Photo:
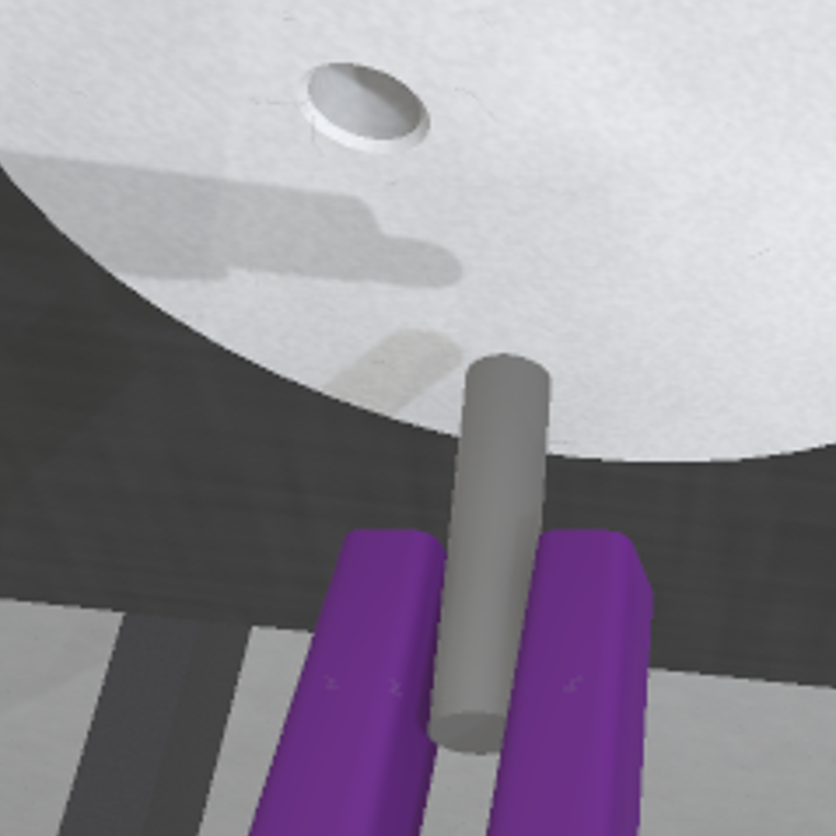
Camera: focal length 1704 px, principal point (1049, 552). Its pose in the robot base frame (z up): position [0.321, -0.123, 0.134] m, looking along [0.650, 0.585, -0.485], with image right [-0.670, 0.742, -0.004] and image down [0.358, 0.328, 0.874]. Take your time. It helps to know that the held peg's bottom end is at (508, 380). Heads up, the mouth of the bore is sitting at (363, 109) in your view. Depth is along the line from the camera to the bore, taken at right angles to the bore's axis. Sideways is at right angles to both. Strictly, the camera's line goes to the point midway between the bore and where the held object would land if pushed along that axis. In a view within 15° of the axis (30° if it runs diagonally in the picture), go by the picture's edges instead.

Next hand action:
Swing the held peg's rear end 4.1 degrees to the left and 5.8 degrees away from the viewer, pivoting on its tip. Move the held peg 12.8 mm to the left and 13.0 mm toward the viewer. Then slide it straight in.
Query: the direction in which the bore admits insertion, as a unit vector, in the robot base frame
[0.00, 0.00, -1.00]
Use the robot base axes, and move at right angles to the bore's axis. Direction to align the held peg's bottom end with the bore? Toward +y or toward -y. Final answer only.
-y
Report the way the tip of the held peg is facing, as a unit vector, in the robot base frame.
[0.12, -0.04, -0.99]
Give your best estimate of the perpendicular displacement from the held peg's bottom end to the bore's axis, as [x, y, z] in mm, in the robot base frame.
[-8.6, -16.1, 0.0]
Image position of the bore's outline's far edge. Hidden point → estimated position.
(358, 143)
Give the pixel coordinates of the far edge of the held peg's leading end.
(501, 404)
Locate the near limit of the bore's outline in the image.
(368, 73)
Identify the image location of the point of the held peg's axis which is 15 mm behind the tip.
(493, 556)
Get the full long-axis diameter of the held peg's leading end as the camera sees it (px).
86
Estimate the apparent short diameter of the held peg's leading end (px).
51
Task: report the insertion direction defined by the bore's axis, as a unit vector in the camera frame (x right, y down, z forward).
[0.00, -0.87, 0.49]
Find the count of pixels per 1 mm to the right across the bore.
16.8
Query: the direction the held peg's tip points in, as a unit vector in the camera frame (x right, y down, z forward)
[-0.10, -0.84, 0.54]
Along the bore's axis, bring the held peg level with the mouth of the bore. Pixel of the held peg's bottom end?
(528, 275)
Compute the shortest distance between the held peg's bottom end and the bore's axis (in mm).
18.3
